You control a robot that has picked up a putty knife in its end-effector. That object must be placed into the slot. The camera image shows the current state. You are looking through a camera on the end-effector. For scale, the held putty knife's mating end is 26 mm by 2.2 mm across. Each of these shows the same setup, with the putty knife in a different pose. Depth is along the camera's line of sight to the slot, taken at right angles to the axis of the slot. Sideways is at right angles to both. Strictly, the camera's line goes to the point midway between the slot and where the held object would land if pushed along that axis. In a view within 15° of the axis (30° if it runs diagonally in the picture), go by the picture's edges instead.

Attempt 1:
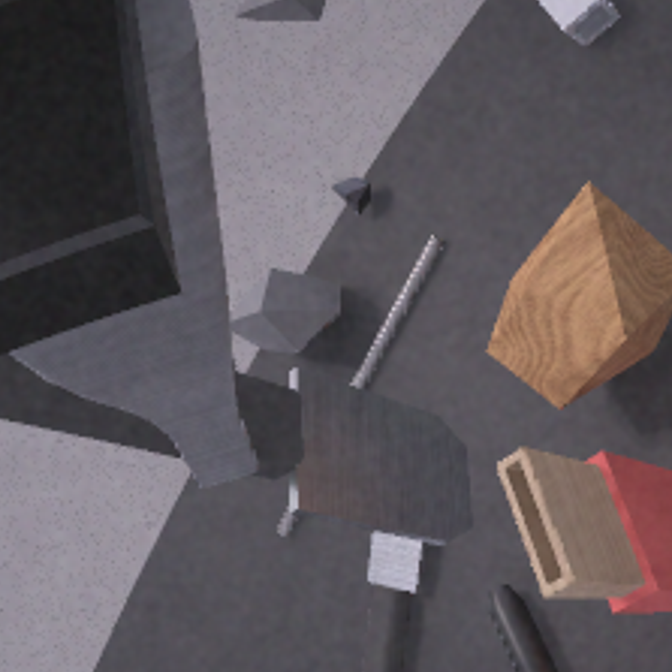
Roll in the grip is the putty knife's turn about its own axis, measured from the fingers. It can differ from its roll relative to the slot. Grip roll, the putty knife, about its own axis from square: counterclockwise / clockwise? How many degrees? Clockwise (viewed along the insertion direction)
Clockwise, 11.8°

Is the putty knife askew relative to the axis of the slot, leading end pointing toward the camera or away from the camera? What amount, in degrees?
Toward, 4.3°

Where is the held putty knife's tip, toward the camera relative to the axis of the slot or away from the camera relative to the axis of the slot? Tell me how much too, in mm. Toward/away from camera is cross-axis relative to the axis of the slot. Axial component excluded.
Away, 2 mm

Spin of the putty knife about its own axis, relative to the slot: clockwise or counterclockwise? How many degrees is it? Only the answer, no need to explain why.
Clockwise, 11.9°

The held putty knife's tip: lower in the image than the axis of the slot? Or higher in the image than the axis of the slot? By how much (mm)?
Higher, 5 mm

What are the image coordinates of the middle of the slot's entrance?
x=533, y=520

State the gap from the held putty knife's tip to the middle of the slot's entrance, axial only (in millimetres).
20 mm

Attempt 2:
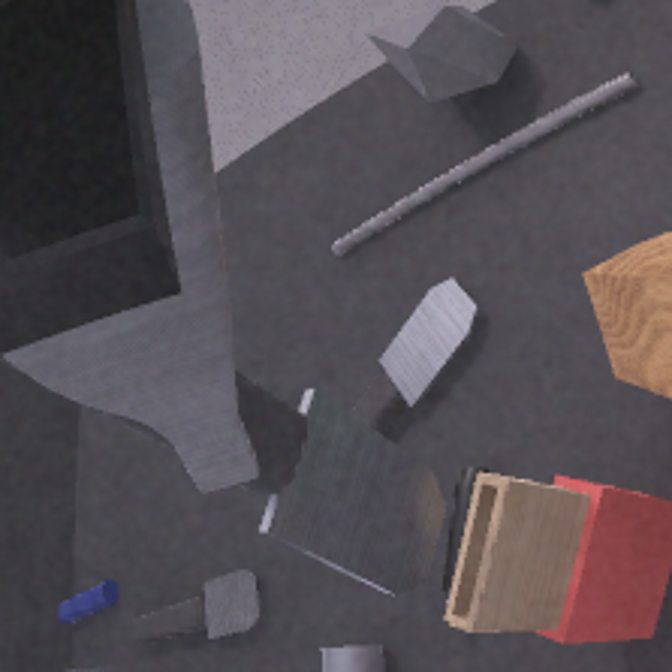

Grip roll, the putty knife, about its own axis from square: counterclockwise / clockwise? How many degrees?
Clockwise, 29.5°

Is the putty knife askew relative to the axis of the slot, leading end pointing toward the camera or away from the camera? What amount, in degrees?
Away, 3.6°

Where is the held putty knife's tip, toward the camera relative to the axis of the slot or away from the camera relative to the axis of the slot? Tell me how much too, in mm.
Away, 3 mm

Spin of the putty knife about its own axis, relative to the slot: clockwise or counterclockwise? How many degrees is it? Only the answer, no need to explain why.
Counterclockwise, 12.8°

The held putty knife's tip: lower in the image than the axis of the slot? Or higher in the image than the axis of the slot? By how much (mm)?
Higher, 1 mm

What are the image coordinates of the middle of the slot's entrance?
x=474, y=552

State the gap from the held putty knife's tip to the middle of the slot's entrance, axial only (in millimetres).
9 mm

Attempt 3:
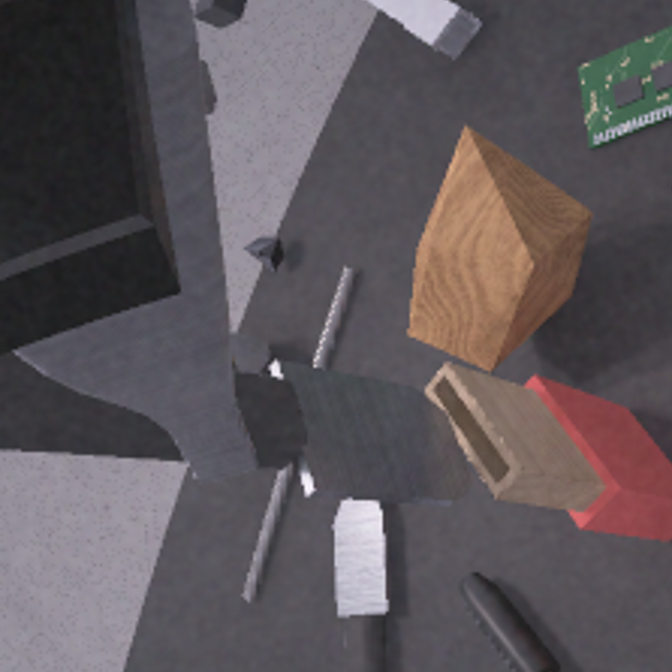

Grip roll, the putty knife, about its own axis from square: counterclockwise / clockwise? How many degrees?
0.0°

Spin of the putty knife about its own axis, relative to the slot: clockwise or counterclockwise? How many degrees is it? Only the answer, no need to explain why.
Clockwise, 14.2°

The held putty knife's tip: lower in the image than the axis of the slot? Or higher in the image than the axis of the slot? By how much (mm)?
Lower, 5 mm

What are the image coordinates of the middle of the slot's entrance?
x=469, y=427

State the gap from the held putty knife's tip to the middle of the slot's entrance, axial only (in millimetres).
2 mm

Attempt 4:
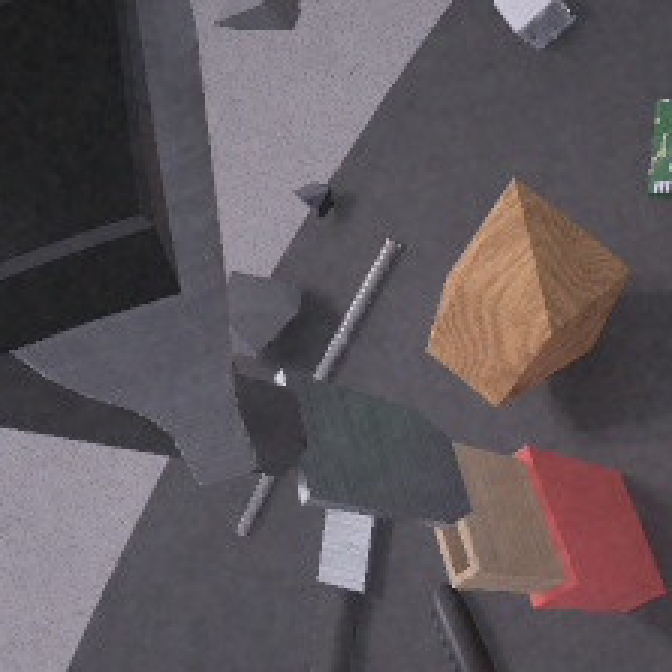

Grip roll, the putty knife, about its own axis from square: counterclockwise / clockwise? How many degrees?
0.0°

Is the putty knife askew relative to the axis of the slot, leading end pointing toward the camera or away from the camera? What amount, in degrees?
Toward, 0.8°

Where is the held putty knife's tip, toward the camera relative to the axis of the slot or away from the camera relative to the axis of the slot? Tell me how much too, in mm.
Toward, 9 mm

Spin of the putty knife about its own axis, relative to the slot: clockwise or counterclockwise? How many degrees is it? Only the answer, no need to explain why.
0.0°

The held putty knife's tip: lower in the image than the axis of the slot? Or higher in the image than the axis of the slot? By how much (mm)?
Higher, 8 mm

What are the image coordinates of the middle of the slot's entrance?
x=444, y=511

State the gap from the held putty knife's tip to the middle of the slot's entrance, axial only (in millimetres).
7 mm

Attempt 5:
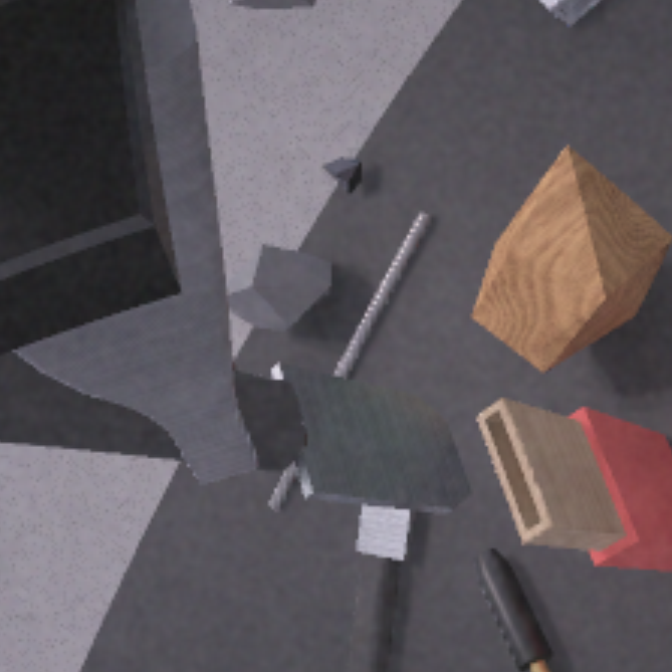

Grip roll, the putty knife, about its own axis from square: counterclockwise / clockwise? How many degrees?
0.0°

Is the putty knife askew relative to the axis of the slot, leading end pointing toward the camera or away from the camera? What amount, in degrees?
0.0°

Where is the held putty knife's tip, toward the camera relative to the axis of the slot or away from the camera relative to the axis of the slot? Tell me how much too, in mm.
0 mm

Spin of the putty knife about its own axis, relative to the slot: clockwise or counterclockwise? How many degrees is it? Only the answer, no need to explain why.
0.0°

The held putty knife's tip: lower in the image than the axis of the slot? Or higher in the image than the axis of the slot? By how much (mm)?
0 mm

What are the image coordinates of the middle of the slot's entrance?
x=512, y=468

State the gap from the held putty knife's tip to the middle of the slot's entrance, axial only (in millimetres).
18 mm

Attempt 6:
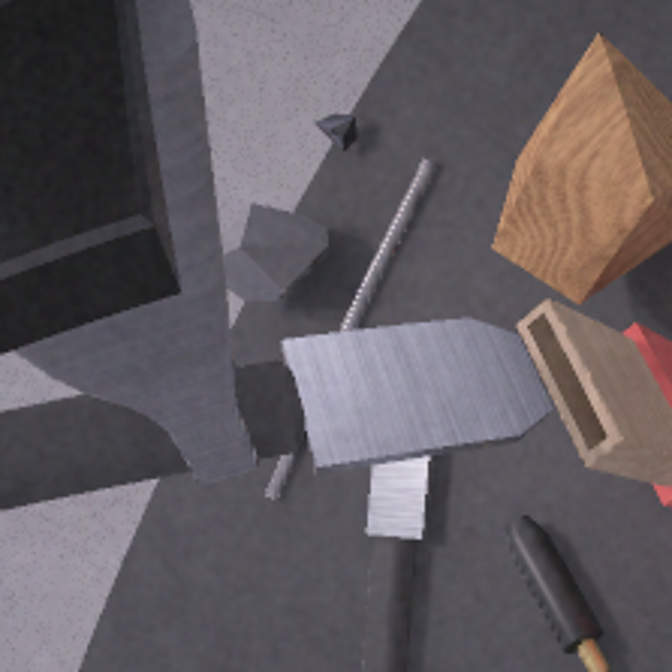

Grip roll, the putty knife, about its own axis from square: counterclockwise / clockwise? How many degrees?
Counterclockwise, 3.8°

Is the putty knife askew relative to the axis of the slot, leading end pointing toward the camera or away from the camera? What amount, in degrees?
Toward, 22.7°

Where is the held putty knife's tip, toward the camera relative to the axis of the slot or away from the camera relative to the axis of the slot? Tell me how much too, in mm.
Away, 3 mm

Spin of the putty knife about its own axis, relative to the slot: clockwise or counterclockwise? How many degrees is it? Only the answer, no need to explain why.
Counterclockwise, 0.5°

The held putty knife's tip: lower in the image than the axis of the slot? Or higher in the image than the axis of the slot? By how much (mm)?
Lower, 1 mm

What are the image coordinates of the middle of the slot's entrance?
x=566, y=378

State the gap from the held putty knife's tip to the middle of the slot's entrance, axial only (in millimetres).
5 mm
